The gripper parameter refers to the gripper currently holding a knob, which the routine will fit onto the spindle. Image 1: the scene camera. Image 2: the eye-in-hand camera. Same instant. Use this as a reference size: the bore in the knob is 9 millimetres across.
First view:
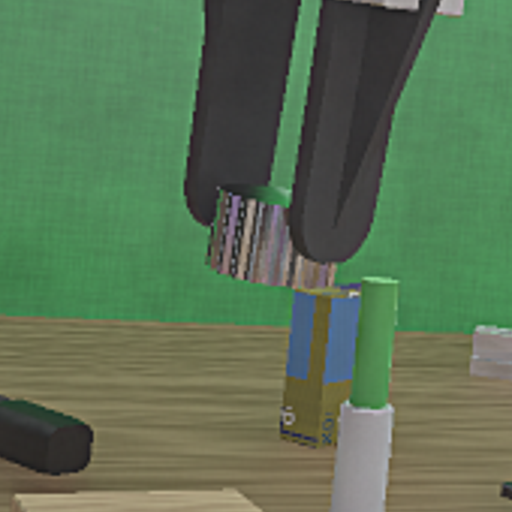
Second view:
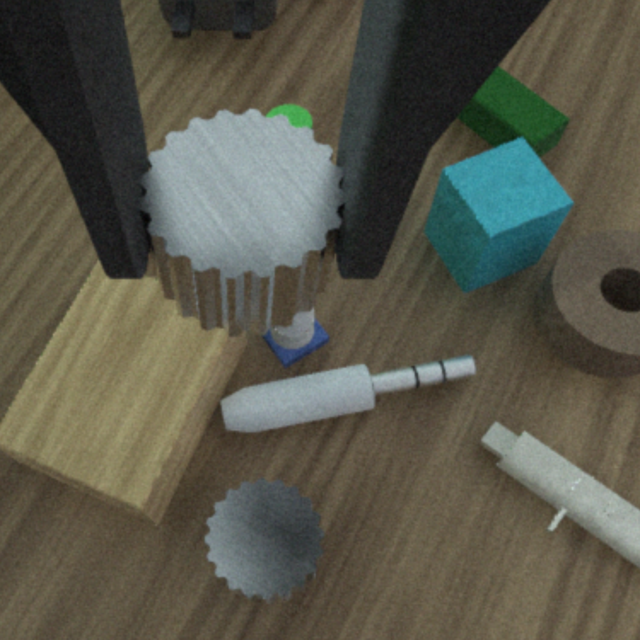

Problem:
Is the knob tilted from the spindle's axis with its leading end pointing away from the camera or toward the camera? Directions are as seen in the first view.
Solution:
Away

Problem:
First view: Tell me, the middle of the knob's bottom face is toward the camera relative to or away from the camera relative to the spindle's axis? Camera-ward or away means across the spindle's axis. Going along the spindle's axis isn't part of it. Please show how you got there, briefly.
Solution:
The first view: leading end at [270, 272], spindle at [381, 280]
The second view: leading end at [242, 257], spindle at [287, 123]
Let g be the gap along the axis, d the offset away from the first view's camera, and s the offset to the right in the first view
s ≈ -25.1 mm
In the first view it looks -1.0 mm out along the axis: 0.99 g + 0.13 d = -1.0
In the second view it looks -7.8 mm across the axis (right is positive): -0.66 d + 0.75 s = -7.8
Solving: g = 1.2 mm, d = -16.7 mm
So: Toward

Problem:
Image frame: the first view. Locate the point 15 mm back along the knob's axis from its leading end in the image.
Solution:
[281, 206]

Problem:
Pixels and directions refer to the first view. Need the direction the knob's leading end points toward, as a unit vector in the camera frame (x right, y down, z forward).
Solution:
[-0.16, 0.98, 0.07]

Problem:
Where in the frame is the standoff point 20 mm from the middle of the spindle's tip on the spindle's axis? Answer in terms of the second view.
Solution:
[285, 25]

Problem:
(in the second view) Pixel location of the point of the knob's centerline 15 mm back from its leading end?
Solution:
[242, 198]

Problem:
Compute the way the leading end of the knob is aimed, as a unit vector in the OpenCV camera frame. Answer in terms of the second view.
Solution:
[0.00, 0.39, 0.92]

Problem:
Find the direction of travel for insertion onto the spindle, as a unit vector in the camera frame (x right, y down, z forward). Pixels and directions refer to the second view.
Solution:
[0.08, 0.39, 0.92]

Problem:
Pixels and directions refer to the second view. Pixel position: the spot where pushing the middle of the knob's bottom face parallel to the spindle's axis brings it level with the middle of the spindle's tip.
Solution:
[243, 261]

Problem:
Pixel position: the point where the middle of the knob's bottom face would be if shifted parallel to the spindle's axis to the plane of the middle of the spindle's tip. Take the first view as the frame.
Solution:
[269, 278]

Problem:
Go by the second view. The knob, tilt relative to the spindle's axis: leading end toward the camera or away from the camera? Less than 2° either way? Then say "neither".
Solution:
neither

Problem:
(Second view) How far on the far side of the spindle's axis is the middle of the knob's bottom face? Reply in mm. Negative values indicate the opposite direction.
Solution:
-28.6

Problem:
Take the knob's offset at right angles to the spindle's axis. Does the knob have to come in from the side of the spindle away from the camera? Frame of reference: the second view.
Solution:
No
